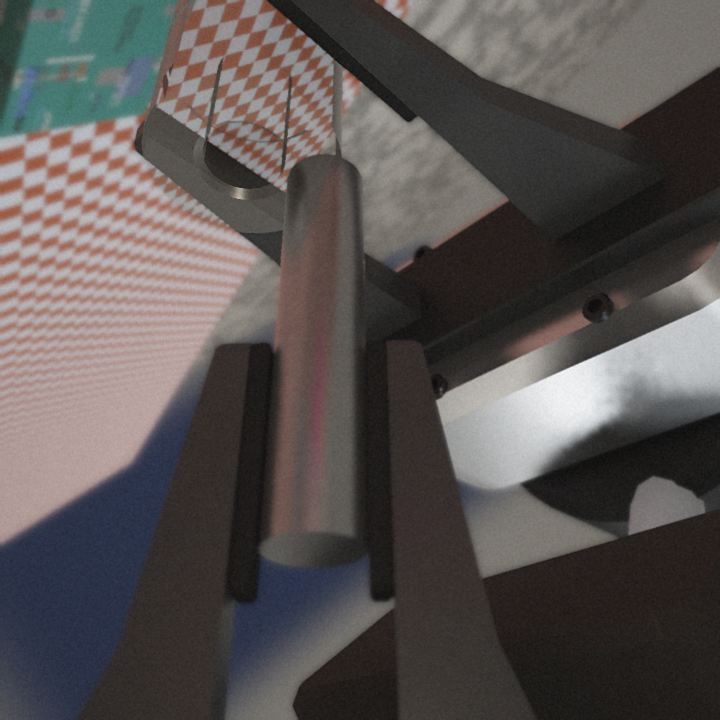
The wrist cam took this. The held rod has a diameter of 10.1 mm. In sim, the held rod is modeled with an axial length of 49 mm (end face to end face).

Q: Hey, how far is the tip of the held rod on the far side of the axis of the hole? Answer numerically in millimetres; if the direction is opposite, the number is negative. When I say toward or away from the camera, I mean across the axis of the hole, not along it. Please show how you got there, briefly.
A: Leading end at [325, 184], hole at [243, 162]
Gap along the axis ≈ 0.1 mm
Pushed straight in, it lands at [325, 183]
Its miss has a component of 11.9 px away from the camera
Scale that way ≈ 6.02 px/mm
Offset = 11.9 / 6.02 = 2.0 mm
Answer: 2.0

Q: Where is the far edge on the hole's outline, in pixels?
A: [243, 193]

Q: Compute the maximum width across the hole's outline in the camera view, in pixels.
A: 85

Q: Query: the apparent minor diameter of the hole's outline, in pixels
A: 64

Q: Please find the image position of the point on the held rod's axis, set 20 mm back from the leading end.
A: [321, 303]

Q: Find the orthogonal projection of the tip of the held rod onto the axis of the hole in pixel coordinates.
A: [243, 163]
